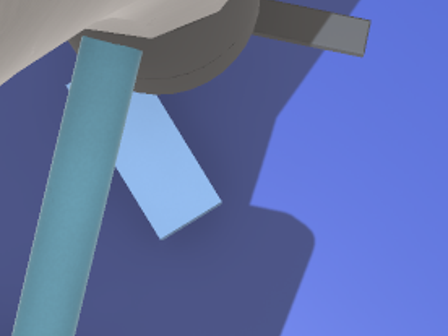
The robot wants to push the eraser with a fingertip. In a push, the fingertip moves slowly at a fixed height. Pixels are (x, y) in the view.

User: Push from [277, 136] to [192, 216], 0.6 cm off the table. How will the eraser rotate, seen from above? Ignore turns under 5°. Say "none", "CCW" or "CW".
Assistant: CW
